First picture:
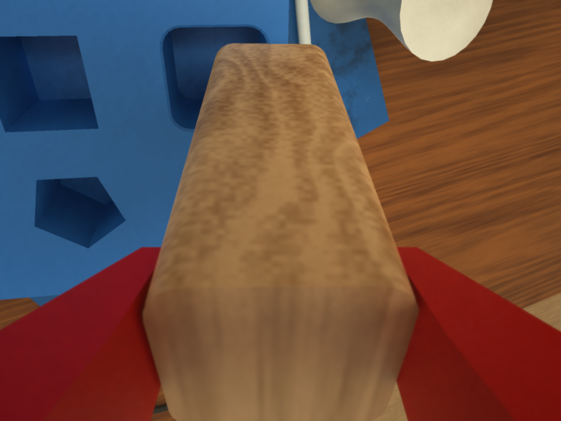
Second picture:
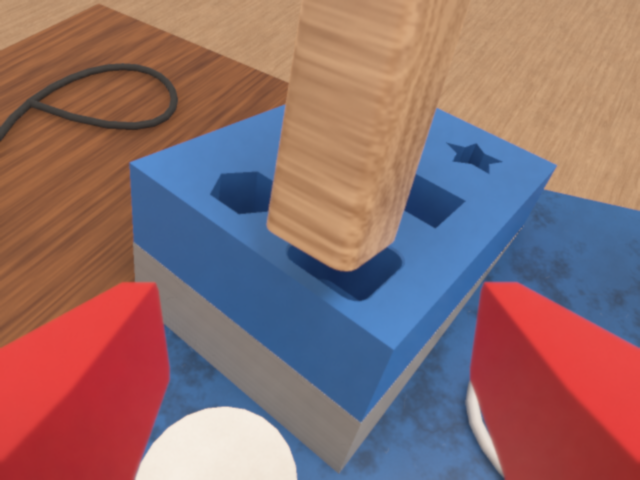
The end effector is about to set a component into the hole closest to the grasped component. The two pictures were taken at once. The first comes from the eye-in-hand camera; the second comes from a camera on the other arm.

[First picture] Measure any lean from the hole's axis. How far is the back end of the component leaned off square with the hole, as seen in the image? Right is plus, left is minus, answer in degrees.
-7°
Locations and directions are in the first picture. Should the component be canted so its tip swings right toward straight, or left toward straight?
Left
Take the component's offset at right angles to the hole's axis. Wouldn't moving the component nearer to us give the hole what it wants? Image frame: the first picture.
Yes
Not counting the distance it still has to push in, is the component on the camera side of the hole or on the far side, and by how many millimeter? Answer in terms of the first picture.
On the far side, 3.2 mm.
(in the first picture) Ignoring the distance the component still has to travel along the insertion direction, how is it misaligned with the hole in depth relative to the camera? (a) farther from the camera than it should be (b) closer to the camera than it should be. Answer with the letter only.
a
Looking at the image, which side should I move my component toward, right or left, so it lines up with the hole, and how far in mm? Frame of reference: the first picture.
Left, 19.1 mm
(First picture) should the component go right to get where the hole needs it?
no
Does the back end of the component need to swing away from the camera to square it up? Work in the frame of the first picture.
No
